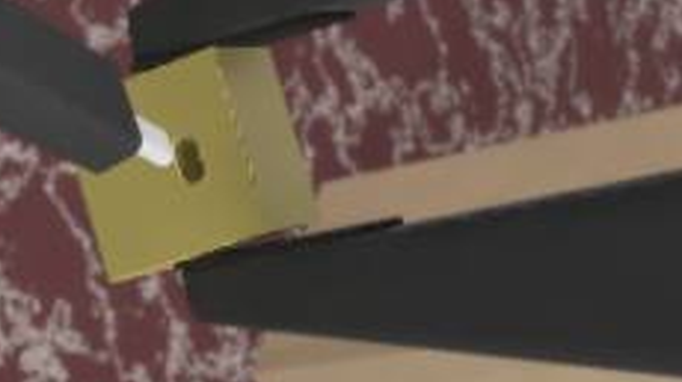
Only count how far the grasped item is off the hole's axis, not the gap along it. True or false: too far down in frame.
False
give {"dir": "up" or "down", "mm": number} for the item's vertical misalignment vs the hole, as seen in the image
{"dir": "up", "mm": 1.6}
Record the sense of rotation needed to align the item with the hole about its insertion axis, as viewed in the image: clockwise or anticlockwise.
clockwise
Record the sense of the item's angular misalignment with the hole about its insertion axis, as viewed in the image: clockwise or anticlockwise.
anticlockwise
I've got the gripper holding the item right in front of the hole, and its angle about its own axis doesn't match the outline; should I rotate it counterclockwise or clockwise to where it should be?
Rotate it 10° clockwise.
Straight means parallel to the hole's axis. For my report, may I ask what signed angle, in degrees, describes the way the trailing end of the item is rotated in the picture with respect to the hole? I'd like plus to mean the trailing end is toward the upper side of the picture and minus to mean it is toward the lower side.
+18°
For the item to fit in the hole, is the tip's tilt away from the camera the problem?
No
